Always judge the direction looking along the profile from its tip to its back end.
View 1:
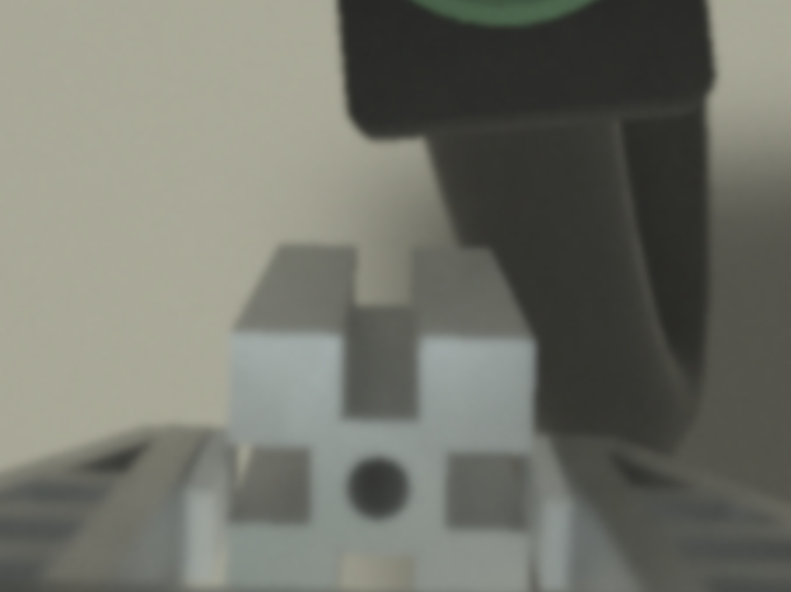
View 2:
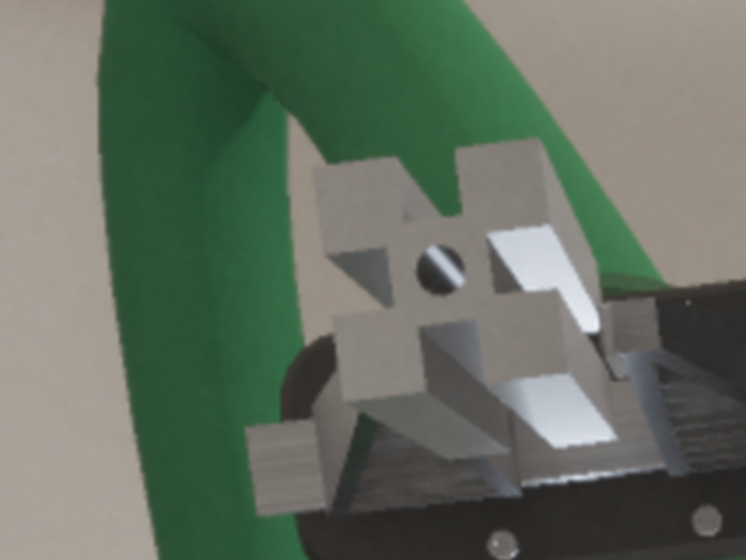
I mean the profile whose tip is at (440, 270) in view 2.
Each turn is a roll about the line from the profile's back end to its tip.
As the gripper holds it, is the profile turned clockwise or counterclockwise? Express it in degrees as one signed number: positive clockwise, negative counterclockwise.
0.0
